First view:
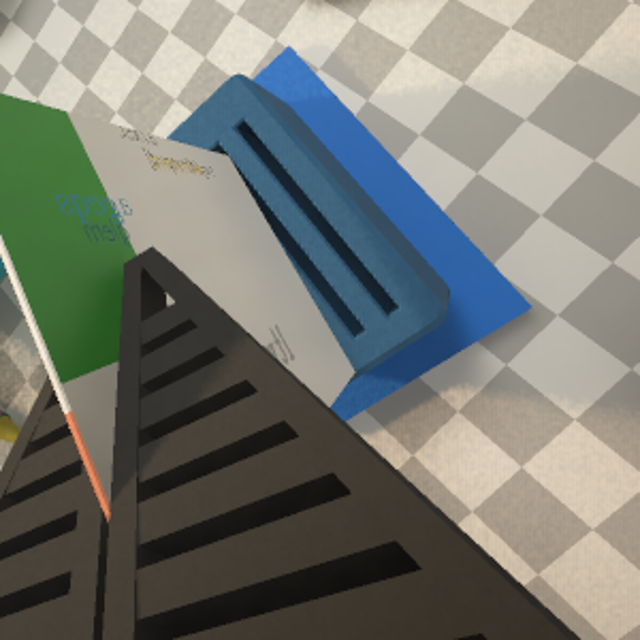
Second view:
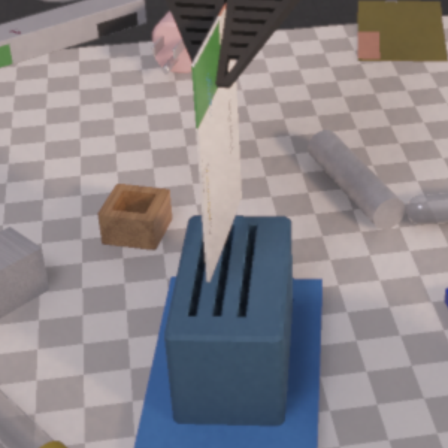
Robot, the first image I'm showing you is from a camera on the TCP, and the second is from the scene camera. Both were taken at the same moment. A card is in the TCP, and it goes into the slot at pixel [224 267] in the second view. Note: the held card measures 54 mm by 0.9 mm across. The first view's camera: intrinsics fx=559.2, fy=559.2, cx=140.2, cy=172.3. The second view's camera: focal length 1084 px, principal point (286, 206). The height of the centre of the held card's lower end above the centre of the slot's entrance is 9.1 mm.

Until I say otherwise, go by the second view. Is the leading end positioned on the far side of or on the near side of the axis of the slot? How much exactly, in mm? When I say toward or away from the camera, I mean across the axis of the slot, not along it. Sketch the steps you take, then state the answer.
The second view: leading end at (225, 237), slot at (224, 267)
The first view: leading end at (286, 257), slot at (281, 233)
Let g be the gap along the axis, d the offset away from the second view's camera, and s the offset to the right in the second view
s ≈ 1.1 mm
In the second view it looks 10.9 mm out along the axis: 0.79 g + 0.61 d = 10.9
In the first view it looks -0.5 mm out along the axis: 0.28 g - 0.63 d + 0.73 s = -0.5
Solving: g = 9.1 mm, d = 6.1 mm
=> 6.1 mm to the far side
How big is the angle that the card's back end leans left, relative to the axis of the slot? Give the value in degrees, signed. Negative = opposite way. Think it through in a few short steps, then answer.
Leading end at (225, 237)
50 mm back along its center line: (218, 122)
If it were straight, that would be at (218, 122)
The difference has a component of 0.0 px left
At about 2.87 px/mm, that's 0.0 / 2.87 = 0.0 mm
Its back end leans asin(0.0 / 50) = 0° that way
=> 0
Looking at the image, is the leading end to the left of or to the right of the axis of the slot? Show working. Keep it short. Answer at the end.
Leading end at (225, 237), slot at (224, 267)
Gap along the axis ≈ 9.1 mm
Pushed straight in, it lands at (226, 257)
Its miss has a component of 3.0 px right
Scale that way ≈ 2.65 px/mm
Offset = 3.0 / 2.65 = 1.1 mm
=> Right
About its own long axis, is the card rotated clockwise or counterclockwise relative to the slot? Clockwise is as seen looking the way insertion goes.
Clockwise
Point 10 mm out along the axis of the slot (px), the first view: (268, 234)
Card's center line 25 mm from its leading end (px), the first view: (248, 264)
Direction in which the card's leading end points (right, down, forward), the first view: [0.50, 0.07, 0.86]
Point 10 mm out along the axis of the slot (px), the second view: (222, 245)
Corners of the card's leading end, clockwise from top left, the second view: (238, 199), (241, 199), (210, 279), (208, 279)
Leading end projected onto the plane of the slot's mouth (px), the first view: (296, 255)
